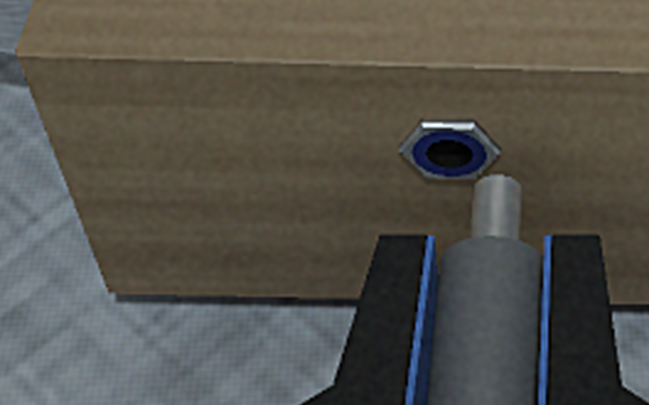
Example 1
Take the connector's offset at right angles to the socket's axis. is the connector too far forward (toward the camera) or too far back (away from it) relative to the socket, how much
too far forward, 10.1 mm
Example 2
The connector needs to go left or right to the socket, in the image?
Left
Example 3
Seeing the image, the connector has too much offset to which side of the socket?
The right
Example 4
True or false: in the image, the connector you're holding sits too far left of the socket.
False
